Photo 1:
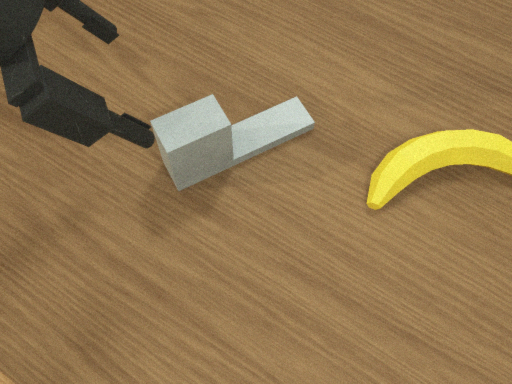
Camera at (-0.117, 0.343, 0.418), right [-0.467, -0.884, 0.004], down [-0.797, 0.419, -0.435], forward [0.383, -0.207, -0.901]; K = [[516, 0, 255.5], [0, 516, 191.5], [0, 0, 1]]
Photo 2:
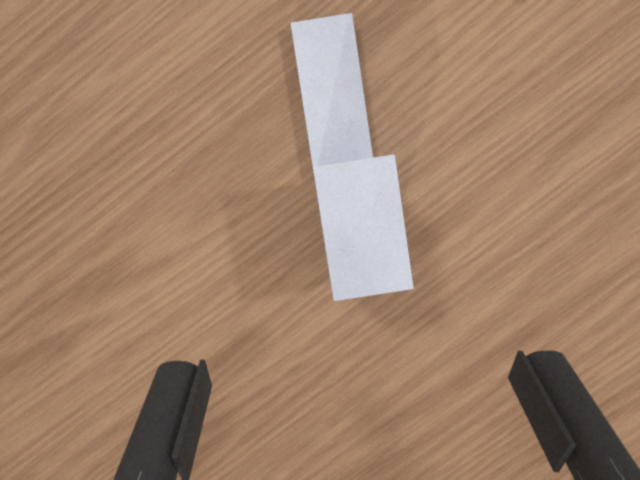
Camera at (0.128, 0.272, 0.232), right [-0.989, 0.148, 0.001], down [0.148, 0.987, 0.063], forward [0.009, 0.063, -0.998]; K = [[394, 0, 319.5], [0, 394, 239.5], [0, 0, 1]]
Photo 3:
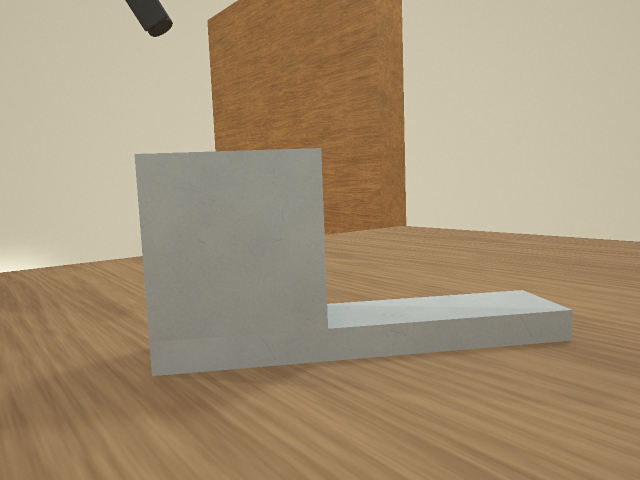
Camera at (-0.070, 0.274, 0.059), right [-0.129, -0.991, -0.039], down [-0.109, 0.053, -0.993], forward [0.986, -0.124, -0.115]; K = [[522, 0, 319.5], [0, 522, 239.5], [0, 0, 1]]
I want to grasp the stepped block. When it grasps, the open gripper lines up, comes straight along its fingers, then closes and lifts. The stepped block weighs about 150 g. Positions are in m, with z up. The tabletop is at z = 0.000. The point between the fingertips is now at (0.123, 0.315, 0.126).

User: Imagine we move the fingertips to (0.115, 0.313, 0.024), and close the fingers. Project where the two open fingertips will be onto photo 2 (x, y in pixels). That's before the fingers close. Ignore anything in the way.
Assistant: (277, 288) and (433, 284)

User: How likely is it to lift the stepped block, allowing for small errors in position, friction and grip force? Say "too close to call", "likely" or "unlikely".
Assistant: too close to call

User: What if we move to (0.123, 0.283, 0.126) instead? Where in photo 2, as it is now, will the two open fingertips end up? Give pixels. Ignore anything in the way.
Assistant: (188, 254) and (497, 245)

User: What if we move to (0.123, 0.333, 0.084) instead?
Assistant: (247, 373) and (463, 367)

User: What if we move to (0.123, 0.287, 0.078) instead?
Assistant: (231, 252) and (443, 246)

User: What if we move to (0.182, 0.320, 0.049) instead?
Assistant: (133, 334) and (309, 330)
